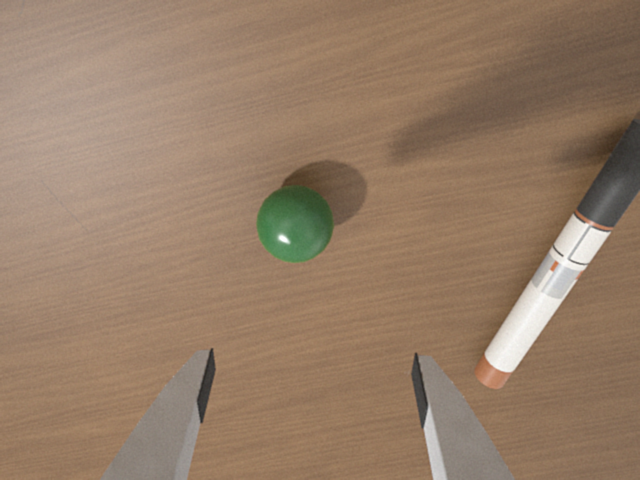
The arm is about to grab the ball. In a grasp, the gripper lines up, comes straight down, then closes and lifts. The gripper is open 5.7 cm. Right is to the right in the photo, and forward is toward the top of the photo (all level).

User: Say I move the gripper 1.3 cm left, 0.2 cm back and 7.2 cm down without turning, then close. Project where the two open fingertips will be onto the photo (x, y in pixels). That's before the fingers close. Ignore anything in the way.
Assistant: [217, 233] and [355, 236]

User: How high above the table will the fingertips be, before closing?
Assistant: 1.6 cm

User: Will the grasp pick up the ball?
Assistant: Yes.
